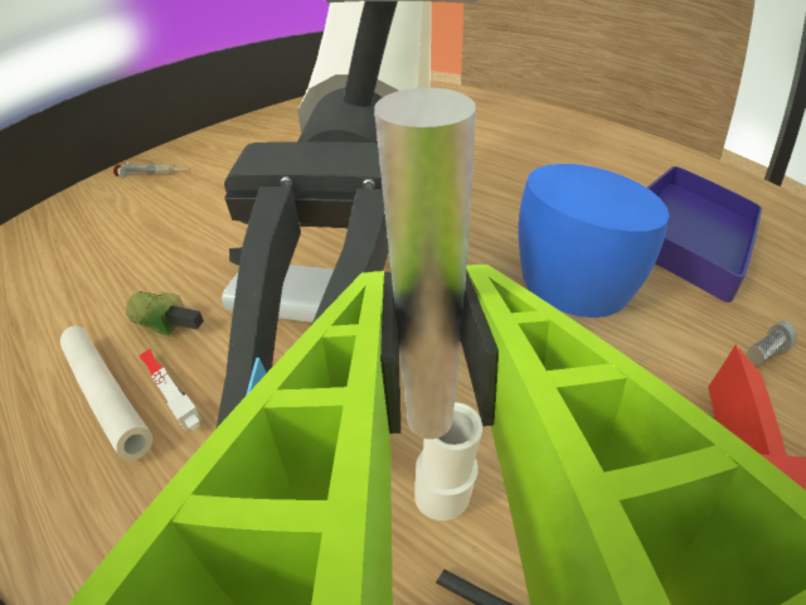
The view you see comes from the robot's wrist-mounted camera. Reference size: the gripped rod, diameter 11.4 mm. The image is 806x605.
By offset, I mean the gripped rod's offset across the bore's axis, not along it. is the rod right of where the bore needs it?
no
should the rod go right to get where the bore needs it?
yes
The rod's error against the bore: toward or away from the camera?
Toward
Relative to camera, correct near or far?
Far
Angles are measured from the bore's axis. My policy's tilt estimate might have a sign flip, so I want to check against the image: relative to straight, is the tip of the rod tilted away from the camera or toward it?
The tip is tilted away from the camera.
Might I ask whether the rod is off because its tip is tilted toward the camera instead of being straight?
No
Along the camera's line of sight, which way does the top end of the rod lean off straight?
Toward the camera
